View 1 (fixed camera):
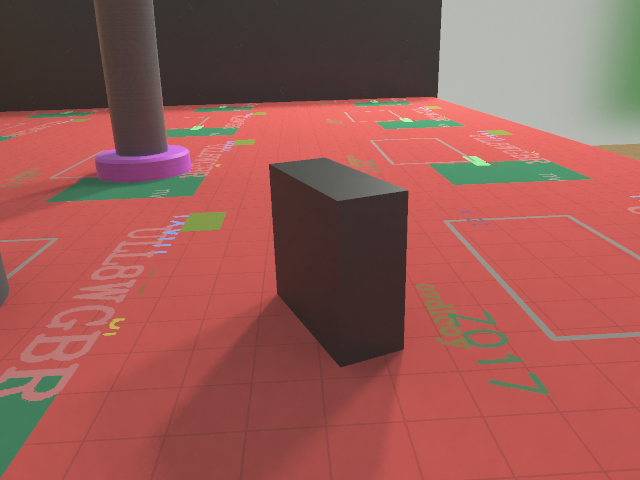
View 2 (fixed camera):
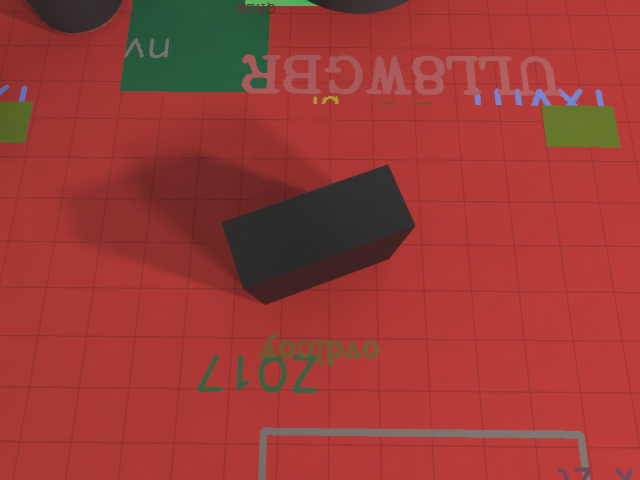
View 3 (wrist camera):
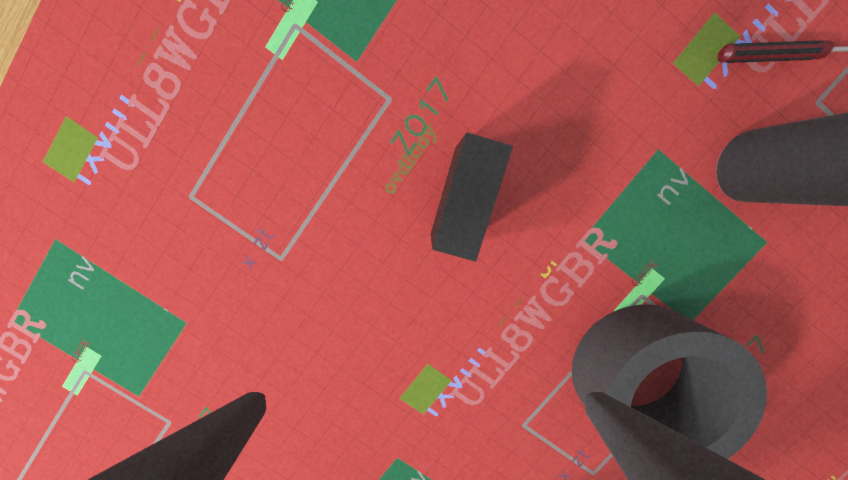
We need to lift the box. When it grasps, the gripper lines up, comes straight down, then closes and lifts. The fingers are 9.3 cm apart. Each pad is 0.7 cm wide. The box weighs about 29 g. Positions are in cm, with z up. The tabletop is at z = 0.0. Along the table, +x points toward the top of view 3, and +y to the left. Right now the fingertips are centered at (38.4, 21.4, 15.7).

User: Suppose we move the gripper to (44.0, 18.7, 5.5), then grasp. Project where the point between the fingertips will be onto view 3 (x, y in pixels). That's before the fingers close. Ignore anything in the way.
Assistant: (471, 198)

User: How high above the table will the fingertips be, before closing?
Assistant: 5.5 cm

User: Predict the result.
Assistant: It's held firmly, and lifts cleanly.

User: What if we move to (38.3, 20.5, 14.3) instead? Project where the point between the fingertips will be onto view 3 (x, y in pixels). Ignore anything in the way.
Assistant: (452, 377)

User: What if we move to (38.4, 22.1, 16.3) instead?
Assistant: (401, 416)
